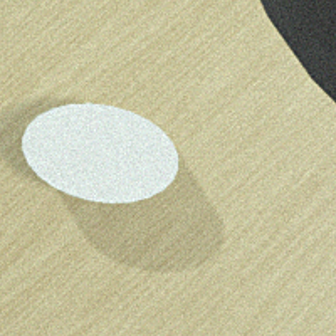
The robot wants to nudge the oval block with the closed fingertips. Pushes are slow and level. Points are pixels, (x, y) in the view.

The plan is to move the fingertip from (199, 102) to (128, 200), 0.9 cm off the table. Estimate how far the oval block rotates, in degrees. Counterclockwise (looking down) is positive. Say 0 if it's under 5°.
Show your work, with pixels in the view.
In the view, it goes mostly down.
The center of mass is at (103, 152).
The push's line passes right of the center of mass.
Pushing down, right of the center of mass, turns it clockwise.
Answer: -51
